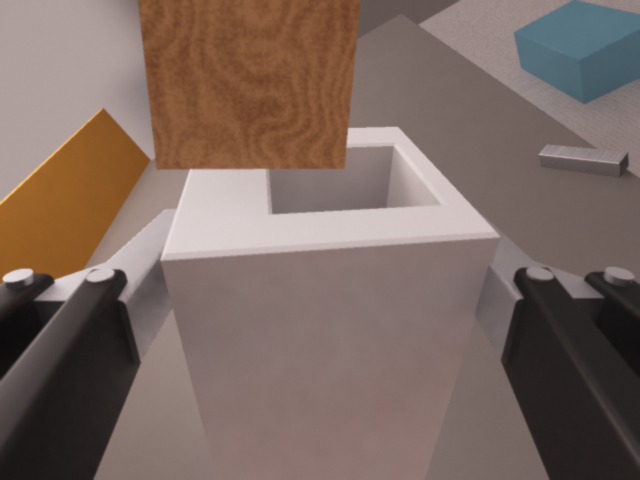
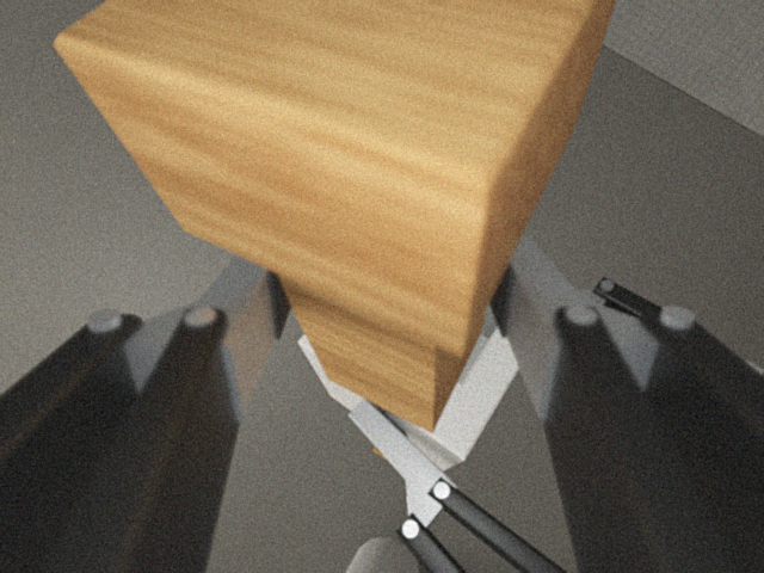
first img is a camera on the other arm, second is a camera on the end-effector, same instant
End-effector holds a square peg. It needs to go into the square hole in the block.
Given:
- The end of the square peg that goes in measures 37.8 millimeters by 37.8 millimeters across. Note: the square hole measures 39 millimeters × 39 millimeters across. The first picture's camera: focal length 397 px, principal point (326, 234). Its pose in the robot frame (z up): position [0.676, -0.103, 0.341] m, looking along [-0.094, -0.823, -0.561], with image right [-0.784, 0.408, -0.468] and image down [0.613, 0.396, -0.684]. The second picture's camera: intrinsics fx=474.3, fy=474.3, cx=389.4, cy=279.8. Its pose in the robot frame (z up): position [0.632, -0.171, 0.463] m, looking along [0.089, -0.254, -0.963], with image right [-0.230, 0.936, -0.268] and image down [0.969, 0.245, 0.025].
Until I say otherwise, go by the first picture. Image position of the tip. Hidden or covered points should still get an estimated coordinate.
(247, 147)

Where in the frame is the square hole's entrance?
(344, 171)

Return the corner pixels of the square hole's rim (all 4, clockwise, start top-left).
(267, 147), (394, 143), (443, 203), (272, 212)

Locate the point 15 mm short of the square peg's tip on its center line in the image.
(246, 81)

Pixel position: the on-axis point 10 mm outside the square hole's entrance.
(346, 134)

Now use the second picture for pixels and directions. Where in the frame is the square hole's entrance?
(443, 308)

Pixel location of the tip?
(405, 355)

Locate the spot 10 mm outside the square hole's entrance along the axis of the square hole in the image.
(446, 297)

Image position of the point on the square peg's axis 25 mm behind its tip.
(402, 321)

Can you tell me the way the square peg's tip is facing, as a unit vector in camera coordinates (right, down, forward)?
[0.07, 0.53, 0.85]

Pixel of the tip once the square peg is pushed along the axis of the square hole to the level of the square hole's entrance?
(405, 361)

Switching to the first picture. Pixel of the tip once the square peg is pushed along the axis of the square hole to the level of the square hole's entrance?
(249, 174)

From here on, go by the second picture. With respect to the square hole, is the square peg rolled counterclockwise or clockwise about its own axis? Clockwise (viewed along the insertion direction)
counterclockwise

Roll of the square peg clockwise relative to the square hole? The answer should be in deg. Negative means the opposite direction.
-7

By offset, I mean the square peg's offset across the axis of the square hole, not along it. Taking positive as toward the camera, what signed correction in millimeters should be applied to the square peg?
-22.4 mm

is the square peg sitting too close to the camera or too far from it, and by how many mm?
too close to the camera, 22.4 mm

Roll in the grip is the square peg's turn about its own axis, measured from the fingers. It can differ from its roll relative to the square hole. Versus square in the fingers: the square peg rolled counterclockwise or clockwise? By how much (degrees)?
29° clockwise

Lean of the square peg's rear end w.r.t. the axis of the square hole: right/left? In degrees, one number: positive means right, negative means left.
-5

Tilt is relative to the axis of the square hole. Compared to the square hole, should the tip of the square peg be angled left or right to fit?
Left.

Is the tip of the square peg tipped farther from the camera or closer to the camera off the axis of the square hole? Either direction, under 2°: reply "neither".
closer

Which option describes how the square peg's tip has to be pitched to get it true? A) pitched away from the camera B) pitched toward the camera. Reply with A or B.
A

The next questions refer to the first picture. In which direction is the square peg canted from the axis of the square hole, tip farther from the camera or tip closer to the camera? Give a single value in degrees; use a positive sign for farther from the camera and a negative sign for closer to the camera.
-8
